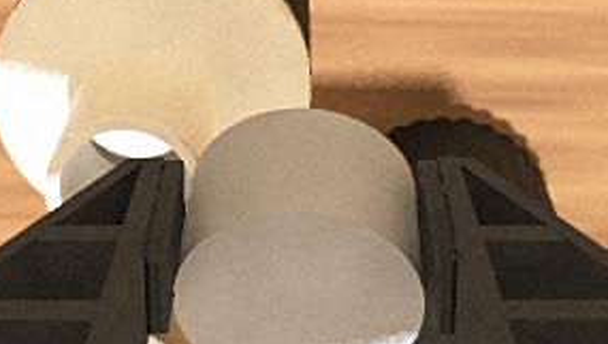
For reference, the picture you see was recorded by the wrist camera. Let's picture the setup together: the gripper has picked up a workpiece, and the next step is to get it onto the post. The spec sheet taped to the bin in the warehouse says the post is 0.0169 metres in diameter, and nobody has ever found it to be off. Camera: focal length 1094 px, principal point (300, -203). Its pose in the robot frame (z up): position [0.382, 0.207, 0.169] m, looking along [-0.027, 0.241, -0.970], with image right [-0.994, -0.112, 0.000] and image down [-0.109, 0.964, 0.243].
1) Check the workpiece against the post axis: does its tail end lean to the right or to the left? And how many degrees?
0°

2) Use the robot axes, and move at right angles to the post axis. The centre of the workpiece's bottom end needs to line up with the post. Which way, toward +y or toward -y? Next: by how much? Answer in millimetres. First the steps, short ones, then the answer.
Move to the right ≈ -17.7 mm, along [-1.00, 0.02, 0.00]
Move away from the viewer ≈ 6.2 mm, along [0.02, 1.00, 0.00]
y: -17.7 × 0.02 + 6.2 × 1.0 = 5.8 mm
Answer: +y, 5.8 mm

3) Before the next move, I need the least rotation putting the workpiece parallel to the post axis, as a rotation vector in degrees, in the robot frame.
[11, -1, 0]

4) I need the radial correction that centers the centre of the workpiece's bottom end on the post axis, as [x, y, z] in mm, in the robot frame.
[17.8, 5.7, 0.0]

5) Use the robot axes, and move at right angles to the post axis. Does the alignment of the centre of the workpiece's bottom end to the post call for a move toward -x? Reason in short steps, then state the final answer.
Move to the right ≈ -17.7 mm, along [-1.00, 0.02, 0.00]
Move away from the viewer ≈ 6.2 mm, along [0.02, 1.00, 0.00]
x: -17.7 × -1.0 + 6.2 × 0.02 = 17.8 mm
Answer: No

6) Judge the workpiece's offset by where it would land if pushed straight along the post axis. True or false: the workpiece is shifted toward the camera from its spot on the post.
True

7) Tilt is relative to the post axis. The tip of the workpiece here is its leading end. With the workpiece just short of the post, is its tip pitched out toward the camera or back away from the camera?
Out toward the camera

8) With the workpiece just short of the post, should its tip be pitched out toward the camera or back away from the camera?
Back away from the camera

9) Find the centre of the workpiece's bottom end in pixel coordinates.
(303, 194)

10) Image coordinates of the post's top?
(125, 190)

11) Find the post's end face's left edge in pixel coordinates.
(44, 180)

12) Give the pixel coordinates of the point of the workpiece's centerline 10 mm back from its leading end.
(299, 278)

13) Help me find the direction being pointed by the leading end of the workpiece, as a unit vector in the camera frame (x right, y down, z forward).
[0.03, -0.42, 0.91]

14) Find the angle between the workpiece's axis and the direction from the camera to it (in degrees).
45°

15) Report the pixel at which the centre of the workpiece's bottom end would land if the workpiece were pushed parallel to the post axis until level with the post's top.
(303, 158)
